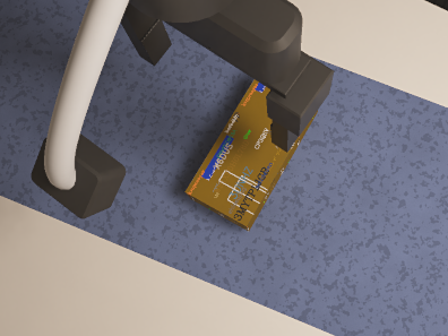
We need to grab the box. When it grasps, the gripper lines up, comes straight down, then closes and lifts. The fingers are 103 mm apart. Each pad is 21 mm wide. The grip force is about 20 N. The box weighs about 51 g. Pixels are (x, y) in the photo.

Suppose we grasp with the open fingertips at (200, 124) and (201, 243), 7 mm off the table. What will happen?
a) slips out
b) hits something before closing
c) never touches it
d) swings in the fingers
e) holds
a
